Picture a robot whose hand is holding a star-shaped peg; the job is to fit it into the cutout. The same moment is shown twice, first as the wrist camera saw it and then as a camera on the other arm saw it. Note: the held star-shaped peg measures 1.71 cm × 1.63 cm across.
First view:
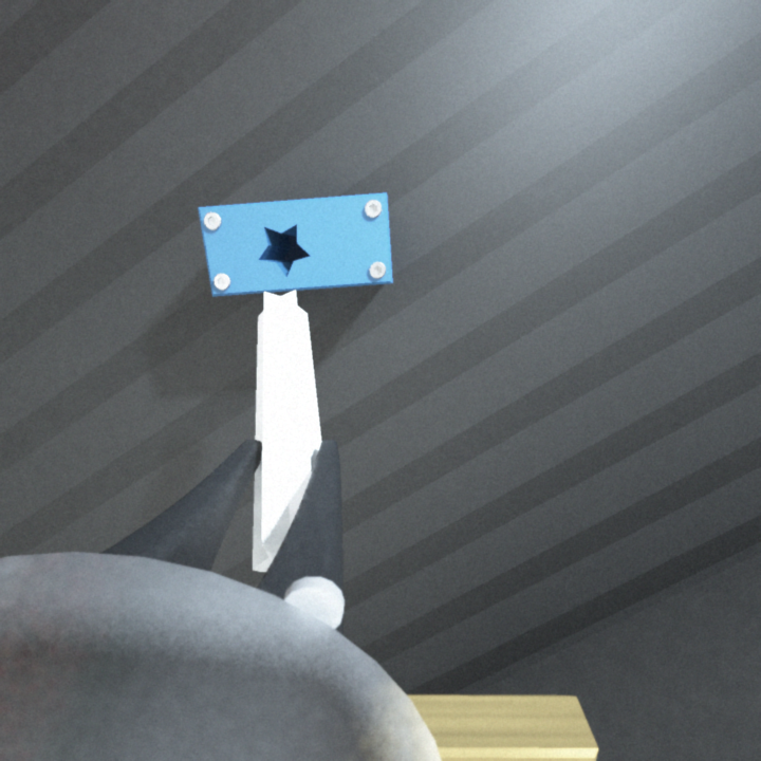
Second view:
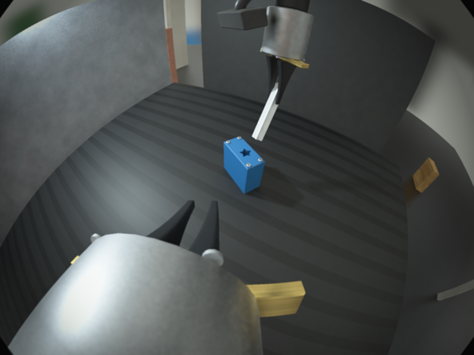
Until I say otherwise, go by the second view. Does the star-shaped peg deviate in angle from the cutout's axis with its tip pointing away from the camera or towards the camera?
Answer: Towards
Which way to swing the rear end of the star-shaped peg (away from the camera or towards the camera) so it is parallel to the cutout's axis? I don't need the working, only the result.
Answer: Towards
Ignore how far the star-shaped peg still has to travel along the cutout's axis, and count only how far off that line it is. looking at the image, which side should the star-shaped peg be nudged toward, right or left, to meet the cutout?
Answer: left
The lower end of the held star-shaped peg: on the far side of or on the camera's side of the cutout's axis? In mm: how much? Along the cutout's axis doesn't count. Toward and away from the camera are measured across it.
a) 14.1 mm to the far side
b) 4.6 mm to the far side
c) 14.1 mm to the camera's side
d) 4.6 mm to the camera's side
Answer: a
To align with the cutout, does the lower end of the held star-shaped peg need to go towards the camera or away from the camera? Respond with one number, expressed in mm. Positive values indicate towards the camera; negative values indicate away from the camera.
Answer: 14.1
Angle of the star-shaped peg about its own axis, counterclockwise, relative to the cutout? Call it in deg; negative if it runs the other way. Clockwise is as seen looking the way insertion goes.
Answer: -4
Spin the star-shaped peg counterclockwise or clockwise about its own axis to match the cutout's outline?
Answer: Counterclockwise
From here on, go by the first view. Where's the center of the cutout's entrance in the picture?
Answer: (283, 249)
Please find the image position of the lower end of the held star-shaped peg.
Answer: (281, 307)
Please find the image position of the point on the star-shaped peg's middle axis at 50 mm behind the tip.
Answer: (286, 408)
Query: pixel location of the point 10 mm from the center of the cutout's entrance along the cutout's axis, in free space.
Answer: (277, 248)
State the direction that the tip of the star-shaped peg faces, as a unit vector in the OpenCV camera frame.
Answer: [-0.18, -0.68, 0.71]
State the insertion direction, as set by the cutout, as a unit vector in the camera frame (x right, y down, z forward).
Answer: [0.01, -0.26, 0.97]
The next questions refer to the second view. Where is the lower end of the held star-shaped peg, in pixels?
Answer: (257, 139)
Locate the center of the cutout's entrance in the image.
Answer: (245, 152)
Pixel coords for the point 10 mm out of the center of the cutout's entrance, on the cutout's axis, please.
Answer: (246, 148)
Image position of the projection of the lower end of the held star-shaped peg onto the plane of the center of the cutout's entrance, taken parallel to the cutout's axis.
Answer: (255, 148)
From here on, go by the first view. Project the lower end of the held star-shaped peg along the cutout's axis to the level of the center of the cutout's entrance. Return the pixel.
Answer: (292, 302)
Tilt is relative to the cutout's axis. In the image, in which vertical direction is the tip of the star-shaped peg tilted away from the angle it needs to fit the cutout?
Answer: Up
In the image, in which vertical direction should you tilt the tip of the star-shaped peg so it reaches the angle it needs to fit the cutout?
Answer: Down
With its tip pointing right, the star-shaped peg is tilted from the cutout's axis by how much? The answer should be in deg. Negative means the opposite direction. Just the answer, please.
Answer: -11
